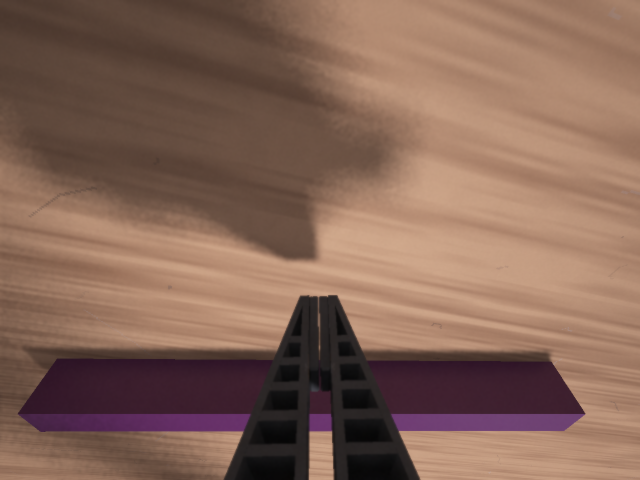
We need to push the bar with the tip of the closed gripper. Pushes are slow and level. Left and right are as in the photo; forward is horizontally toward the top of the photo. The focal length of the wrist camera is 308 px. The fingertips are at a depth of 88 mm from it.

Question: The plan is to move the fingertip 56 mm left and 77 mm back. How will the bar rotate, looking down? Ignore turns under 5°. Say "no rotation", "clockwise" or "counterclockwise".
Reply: counterclockwise

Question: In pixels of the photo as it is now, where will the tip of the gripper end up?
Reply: (192, 424)

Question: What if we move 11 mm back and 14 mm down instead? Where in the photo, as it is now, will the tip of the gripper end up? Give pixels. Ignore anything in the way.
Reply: (318, 296)

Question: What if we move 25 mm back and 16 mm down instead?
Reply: (318, 316)
